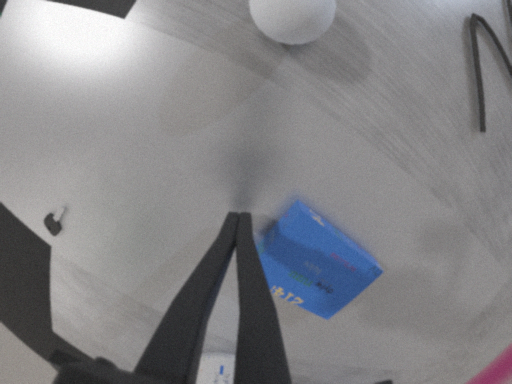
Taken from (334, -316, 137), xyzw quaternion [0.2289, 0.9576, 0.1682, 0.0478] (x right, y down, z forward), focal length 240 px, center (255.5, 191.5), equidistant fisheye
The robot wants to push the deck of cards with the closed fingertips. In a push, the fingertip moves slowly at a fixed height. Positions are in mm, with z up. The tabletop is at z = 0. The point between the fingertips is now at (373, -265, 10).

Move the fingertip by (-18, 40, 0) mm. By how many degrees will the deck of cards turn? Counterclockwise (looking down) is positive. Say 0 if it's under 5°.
0
